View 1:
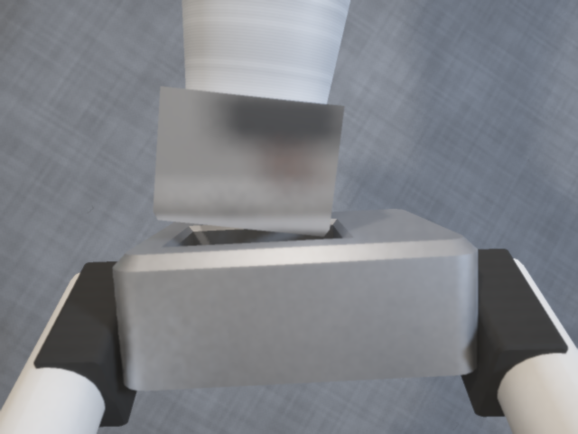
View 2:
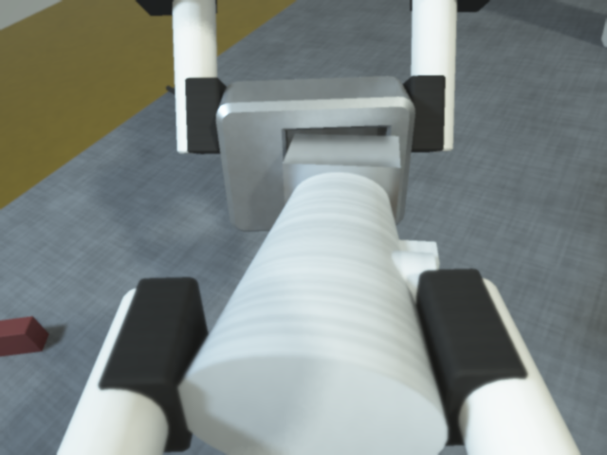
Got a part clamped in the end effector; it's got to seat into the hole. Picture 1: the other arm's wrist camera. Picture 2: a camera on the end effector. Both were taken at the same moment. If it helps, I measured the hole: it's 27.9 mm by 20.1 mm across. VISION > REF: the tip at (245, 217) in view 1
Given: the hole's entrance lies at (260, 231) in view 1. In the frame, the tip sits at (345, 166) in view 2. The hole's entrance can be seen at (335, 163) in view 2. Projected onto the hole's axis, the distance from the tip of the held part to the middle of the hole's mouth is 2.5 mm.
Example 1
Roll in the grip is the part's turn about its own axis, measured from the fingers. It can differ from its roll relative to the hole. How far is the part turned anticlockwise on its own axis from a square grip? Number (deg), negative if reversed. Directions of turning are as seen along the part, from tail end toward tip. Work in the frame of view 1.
-0.2

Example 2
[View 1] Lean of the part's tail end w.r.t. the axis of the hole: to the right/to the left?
Right

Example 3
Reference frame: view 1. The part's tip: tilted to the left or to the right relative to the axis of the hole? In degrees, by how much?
Left, 8.5°

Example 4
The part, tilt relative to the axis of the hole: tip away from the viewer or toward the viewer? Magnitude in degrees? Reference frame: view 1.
Away, 3.1°

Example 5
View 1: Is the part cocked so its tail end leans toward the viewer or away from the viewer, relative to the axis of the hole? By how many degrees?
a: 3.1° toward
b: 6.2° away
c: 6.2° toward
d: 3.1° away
a

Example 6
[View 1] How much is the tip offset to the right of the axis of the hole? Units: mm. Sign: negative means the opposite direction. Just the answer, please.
-2.5

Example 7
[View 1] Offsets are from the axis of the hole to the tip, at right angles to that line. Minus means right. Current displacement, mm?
2.5 mm

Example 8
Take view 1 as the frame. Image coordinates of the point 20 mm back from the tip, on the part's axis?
(256, 102)

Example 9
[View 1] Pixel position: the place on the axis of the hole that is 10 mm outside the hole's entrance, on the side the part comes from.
(257, 174)

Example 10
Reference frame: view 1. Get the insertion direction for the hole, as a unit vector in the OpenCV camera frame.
[0.05, 0.99, 0.12]

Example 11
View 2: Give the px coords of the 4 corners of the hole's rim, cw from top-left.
(285, 132), (387, 128), (383, 191), (288, 194)

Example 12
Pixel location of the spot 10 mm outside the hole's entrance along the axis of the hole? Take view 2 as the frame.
(338, 180)

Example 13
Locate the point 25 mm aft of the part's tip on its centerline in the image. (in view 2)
(338, 211)

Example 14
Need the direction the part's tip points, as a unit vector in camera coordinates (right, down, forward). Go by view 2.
[0.15, -0.53, 0.84]

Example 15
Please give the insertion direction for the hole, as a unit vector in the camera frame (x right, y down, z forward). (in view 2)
[0.00, -0.56, 0.83]

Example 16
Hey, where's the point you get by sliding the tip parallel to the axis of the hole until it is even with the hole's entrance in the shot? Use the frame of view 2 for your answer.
(344, 162)

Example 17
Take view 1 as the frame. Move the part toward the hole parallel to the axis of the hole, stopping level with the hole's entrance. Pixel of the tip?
(246, 231)
